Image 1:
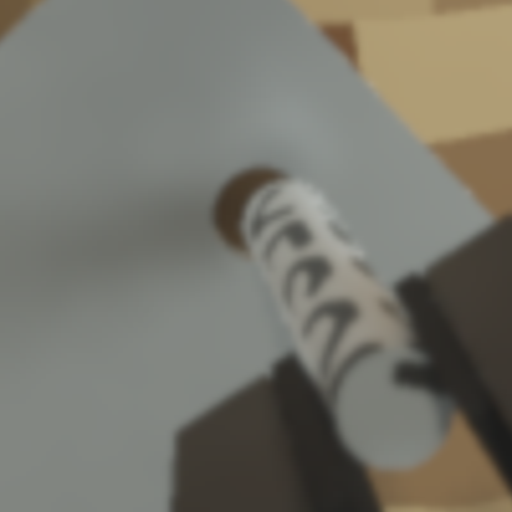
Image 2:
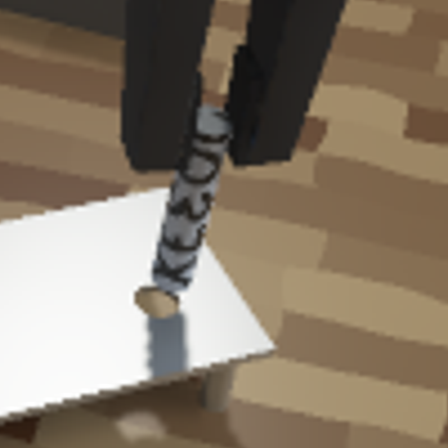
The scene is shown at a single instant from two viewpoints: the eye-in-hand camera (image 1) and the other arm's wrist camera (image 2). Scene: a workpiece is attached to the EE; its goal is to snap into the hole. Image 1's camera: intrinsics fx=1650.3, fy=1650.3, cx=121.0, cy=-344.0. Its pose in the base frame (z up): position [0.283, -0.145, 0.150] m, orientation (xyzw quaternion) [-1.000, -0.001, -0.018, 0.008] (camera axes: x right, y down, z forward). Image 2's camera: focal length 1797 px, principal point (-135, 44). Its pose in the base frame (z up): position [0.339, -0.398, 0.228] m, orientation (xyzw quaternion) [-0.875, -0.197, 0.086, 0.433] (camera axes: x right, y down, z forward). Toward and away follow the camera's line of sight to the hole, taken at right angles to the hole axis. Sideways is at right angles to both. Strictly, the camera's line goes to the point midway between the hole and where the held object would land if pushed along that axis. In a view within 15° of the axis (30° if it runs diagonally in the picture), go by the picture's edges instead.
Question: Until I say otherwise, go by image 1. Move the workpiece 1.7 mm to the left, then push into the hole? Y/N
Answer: No. Tilt the workpiece's tail end 3 degrees to the left, pivoting on its tip. Then make that move, and push it straight in.
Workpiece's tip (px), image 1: (288, 225)
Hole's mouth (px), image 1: (260, 214)
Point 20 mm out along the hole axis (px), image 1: (295, 308)
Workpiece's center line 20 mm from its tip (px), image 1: (344, 321)
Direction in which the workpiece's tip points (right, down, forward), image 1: [-0.08, 0.03, 1.00]
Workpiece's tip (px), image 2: (171, 277)
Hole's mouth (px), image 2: (156, 300)
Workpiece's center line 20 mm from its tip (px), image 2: (193, 186)
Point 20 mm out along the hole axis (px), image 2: (172, 210)
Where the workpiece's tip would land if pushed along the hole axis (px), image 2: (167, 300)
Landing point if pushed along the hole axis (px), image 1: (279, 204)

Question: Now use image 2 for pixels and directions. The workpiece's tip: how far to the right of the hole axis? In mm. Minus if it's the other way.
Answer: 1.7

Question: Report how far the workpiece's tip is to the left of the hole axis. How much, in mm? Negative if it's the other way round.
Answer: -1.7
